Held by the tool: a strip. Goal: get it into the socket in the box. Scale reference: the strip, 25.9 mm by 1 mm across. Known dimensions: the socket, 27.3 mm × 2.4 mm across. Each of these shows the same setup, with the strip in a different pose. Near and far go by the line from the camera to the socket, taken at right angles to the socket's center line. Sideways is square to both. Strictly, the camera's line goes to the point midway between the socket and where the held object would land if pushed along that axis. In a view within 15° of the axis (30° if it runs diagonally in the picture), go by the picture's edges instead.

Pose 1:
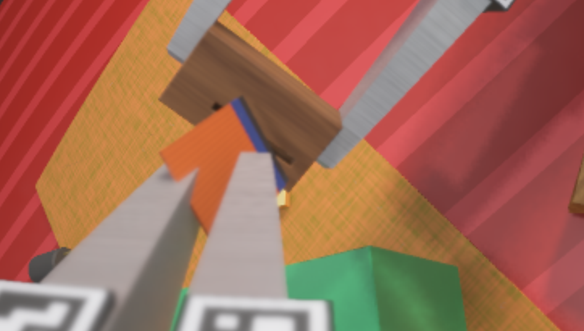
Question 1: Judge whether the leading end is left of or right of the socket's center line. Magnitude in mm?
Right, 3.0 mm
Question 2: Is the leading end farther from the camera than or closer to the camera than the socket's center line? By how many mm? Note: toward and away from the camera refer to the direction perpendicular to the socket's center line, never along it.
Closer, 1.6 mm
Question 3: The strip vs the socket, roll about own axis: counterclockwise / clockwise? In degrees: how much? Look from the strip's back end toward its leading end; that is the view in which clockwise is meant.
Clockwise, 23 degrees
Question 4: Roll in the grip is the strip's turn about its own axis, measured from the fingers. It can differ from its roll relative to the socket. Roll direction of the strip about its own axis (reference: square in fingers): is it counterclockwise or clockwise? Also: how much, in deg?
Counterclockwise, 30 degrees
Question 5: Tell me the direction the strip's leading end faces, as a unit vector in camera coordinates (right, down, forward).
[0.20, -0.31, 0.93]
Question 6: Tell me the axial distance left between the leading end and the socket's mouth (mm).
5.4 mm

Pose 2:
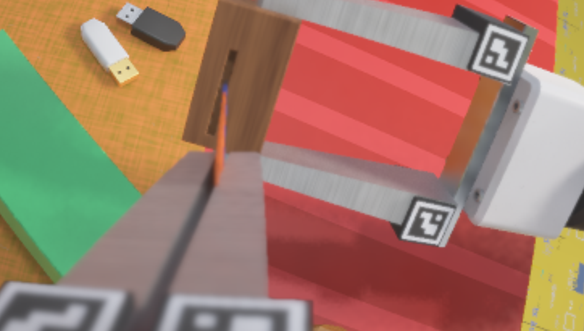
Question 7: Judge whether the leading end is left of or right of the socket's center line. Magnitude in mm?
Right, 4.6 mm
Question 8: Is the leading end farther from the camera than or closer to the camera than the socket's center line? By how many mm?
Farther, 1.2 mm
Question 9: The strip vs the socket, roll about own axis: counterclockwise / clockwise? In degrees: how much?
Counterclockwise, 13 degrees
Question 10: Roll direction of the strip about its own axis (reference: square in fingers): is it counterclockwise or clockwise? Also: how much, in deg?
Clockwise, 3 degrees
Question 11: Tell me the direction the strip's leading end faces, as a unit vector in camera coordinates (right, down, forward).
[-0.09, -0.42, 0.90]
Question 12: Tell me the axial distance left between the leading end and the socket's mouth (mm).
20.1 mm

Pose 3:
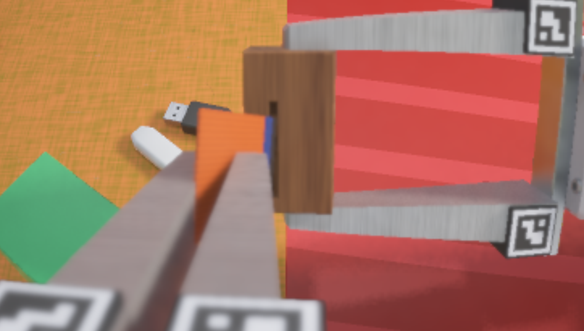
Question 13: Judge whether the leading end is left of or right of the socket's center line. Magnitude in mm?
Right, 1.3 mm
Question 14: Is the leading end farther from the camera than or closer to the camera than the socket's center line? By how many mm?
Farther, 2.9 mm
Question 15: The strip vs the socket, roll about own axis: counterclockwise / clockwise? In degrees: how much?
Clockwise, 2 degrees
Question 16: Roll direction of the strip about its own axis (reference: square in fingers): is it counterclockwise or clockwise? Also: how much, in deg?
Clockwise, 2 degrees
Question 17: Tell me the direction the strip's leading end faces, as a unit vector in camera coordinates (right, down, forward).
[0.22, -0.03, 0.97]
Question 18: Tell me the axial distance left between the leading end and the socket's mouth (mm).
4.2 mm

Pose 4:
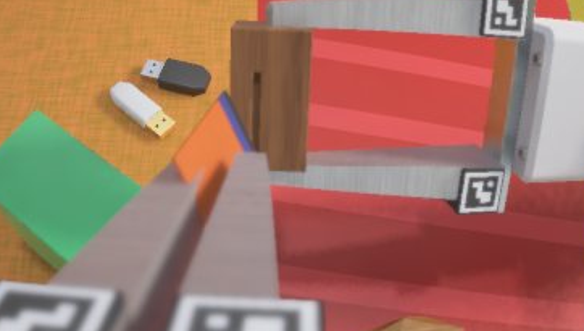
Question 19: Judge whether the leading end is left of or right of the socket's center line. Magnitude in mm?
Left, 1.3 mm
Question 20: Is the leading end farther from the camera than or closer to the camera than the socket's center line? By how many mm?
Closer, 2.6 mm
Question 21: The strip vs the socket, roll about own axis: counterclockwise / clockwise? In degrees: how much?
Counterclockwise, 27 degrees
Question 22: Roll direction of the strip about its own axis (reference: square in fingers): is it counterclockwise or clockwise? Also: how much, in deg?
Counterclockwise, 26 degrees
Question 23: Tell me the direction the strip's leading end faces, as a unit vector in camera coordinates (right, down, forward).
[0.06, -0.36, 0.93]
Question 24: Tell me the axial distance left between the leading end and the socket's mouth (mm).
26.2 mm

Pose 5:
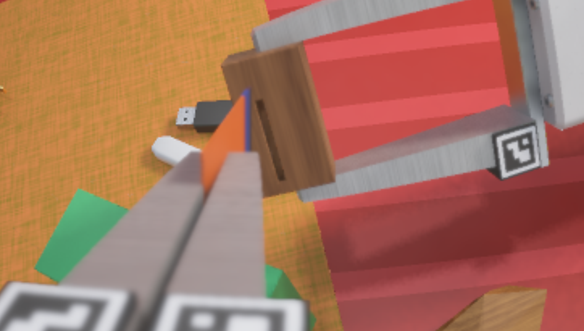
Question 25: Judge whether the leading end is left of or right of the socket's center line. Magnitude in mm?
Left, 6.4 mm
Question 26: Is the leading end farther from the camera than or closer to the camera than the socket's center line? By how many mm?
Closer, 9.4 mm
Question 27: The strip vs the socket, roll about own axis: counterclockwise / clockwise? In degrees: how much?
Clockwise, 16 degrees
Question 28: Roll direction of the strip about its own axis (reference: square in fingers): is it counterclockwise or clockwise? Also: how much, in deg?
0 degrees
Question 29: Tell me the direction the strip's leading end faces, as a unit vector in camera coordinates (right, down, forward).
[0.08, -0.36, 0.93]
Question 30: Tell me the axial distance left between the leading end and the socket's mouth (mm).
24.9 mm

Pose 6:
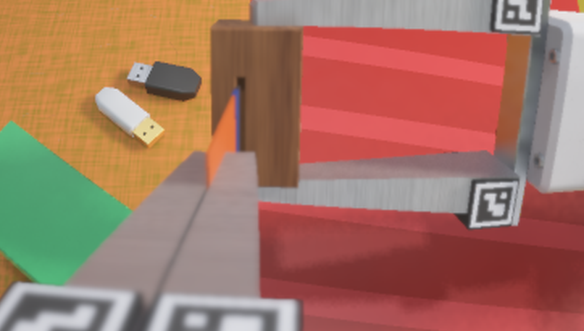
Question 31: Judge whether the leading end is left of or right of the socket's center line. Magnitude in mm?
0.0 mm
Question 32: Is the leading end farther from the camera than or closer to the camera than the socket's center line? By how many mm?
0.0 mm
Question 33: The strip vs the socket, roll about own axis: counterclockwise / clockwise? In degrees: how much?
0 degrees
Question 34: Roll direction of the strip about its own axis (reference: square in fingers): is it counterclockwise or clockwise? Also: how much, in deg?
0 degrees
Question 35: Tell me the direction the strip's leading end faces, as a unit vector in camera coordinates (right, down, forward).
[0.00, -0.36, 0.93]
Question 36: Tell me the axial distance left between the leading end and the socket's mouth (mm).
5.6 mm

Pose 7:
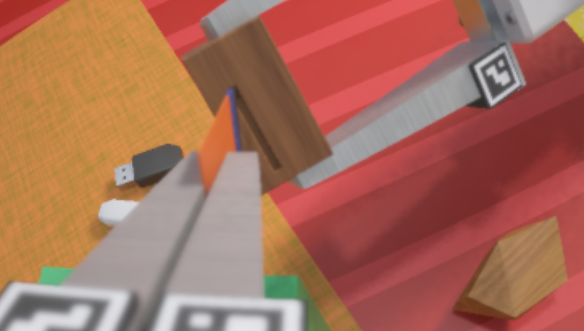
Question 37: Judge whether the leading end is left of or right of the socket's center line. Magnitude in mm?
Left, 5.6 mm
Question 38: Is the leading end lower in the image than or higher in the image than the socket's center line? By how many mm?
Higher, 0.9 mm
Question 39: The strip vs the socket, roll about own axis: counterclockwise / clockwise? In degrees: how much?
Clockwise, 22 degrees
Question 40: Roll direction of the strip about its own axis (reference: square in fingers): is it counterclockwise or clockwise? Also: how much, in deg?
Counterclockwise, 7 degrees
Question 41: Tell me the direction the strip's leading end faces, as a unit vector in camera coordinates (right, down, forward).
[0.00, -0.36, 0.93]
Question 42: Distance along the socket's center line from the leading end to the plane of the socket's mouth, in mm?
Unclear from nearly end-on: about 0 to 18 mm. A look from the side would help.

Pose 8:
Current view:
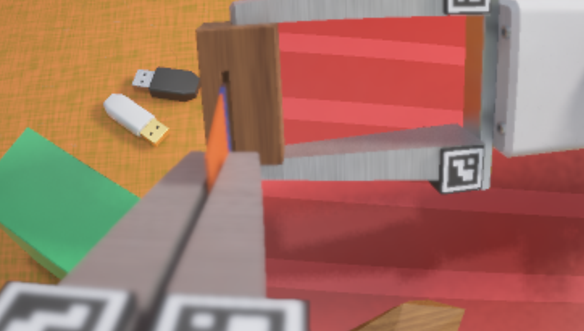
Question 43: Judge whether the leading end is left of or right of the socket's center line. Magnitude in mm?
Right, 1.9 mm
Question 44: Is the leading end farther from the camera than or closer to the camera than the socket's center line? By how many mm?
Closer, 5.7 mm
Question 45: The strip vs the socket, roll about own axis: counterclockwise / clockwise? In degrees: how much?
Counterclockwise, 1 degree
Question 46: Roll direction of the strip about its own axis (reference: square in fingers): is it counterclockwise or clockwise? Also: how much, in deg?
Counterclockwise, 5 degrees
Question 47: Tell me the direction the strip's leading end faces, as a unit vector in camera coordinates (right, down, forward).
[-0.07, -0.39, 0.92]
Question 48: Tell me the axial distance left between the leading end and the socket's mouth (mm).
30.1 mm
